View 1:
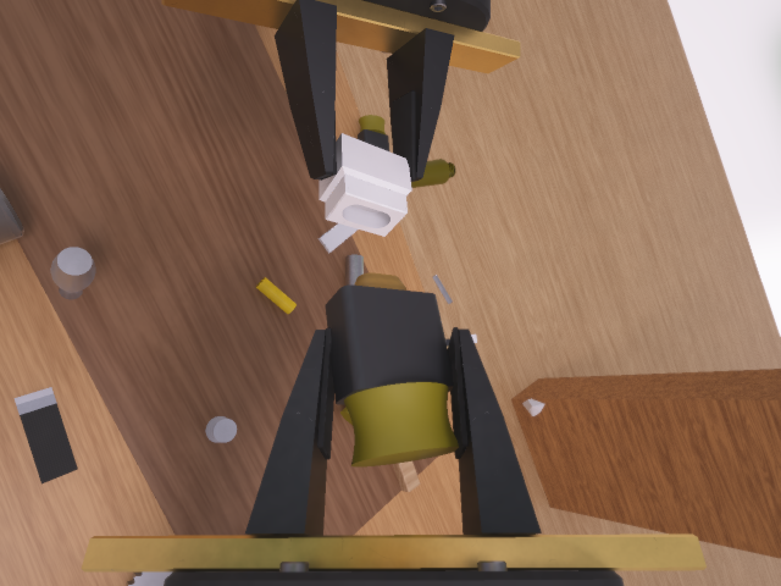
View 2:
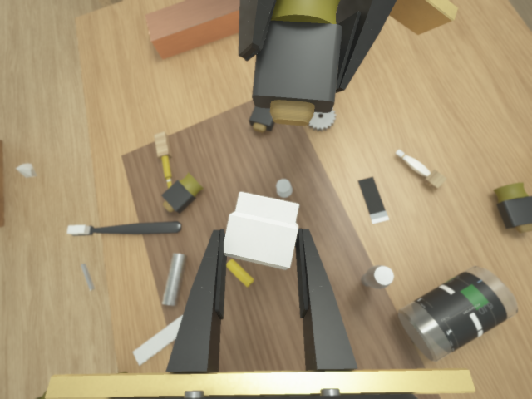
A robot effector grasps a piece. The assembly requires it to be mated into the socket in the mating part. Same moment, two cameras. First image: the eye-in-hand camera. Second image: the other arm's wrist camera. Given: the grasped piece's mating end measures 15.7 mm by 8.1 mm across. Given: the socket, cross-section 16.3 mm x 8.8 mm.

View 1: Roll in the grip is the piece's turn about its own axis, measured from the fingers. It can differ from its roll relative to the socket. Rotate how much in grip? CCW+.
+29°
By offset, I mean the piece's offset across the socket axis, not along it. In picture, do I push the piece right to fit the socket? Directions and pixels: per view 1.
No
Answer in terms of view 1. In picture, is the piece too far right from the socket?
Yes
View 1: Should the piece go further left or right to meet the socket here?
left
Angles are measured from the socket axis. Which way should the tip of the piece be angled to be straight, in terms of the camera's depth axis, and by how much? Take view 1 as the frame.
Away from the camera, 3°
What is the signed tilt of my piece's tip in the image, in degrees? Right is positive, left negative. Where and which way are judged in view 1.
-5°
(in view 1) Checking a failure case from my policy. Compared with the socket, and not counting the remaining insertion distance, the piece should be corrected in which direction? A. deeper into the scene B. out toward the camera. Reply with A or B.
A
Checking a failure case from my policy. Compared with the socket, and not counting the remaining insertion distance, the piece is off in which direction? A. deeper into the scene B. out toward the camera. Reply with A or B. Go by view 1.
B
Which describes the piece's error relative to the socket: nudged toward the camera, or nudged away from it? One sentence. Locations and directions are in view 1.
It's nudged toward the camera.
